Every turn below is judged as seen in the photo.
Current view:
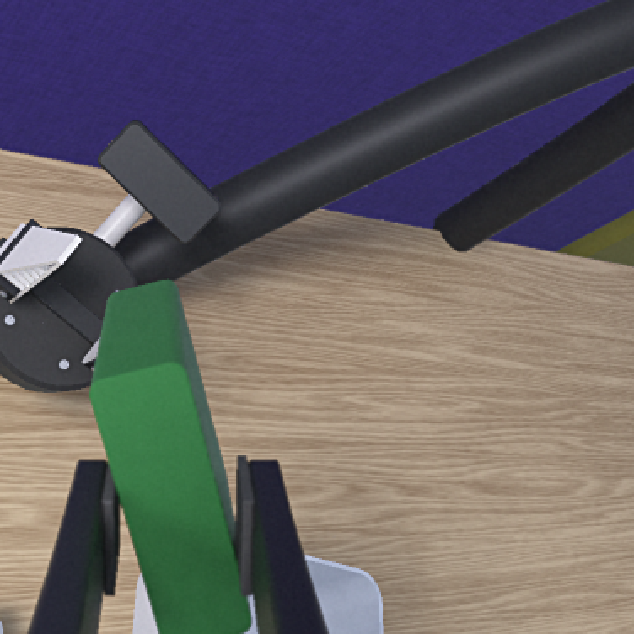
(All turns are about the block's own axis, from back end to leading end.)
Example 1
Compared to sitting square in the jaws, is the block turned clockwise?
No

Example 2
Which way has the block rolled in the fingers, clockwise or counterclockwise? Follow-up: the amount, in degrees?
Counterclockwise, 14 degrees

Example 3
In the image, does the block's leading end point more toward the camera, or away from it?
Away
